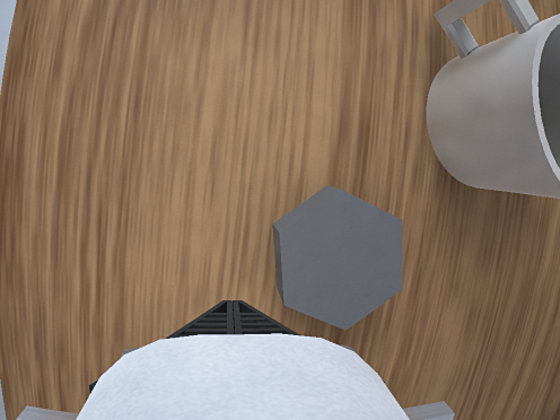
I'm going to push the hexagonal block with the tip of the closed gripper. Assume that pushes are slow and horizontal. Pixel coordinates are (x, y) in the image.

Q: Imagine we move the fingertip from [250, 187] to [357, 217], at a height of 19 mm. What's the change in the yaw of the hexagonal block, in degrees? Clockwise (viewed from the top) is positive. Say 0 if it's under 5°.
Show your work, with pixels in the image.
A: In the image, it goes mostly right.
The center of mass is at [337, 256]. Projected to the push's height, it's at [340, 259].
The push's line passes above the center of mass.
Pushing right, above the center of mass, turns it clockwise.
Answer: 34
